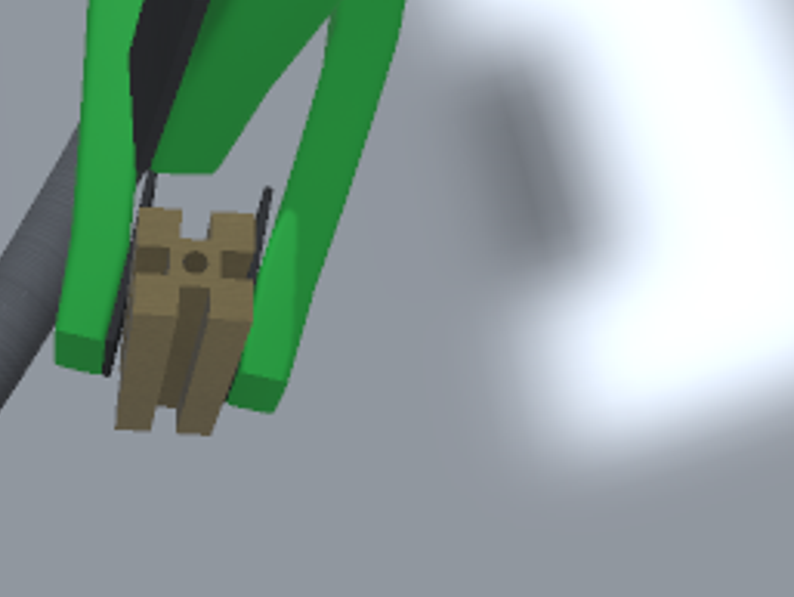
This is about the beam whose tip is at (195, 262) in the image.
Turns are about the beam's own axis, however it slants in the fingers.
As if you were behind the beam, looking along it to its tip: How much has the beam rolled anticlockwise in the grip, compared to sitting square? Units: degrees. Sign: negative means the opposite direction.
-10
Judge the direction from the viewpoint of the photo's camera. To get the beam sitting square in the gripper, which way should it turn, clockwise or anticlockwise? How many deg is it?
10° clockwise
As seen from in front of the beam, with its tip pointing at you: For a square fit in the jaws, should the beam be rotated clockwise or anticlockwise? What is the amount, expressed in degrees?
10° clockwise
